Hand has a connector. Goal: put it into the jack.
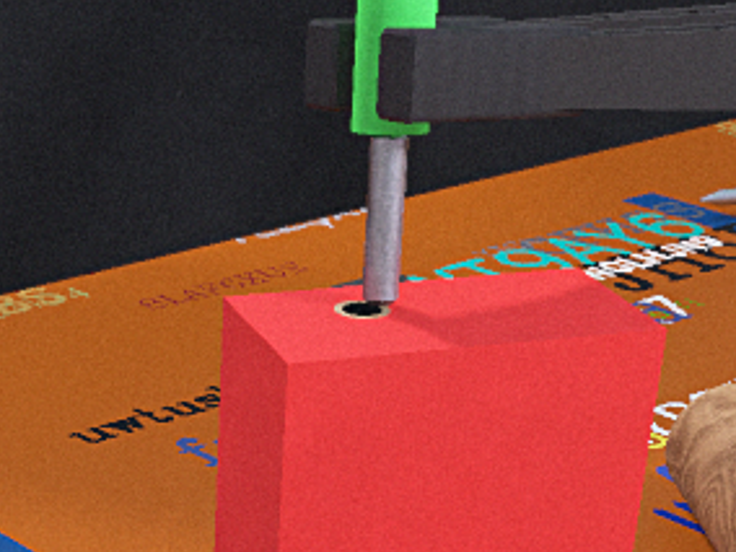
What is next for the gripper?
Tilt the connector's rear end 8.5 degrees to the near side, pivoting on its tip. Move the connector 2 mm left and 1 mm to the near side. Then guide it straight in.

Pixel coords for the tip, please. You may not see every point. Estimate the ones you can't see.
[379, 303]

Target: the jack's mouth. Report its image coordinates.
[362, 309]

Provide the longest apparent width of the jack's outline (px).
41

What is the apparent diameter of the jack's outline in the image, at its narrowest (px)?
13

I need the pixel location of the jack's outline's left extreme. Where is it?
[341, 308]

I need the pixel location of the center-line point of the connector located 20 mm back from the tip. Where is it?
[390, 111]

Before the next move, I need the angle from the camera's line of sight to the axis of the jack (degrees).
71.5

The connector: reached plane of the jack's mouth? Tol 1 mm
yes

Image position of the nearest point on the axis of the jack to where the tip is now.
[362, 306]

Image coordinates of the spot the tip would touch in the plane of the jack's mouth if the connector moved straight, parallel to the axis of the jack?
[379, 306]

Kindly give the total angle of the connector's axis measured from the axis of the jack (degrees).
8.6
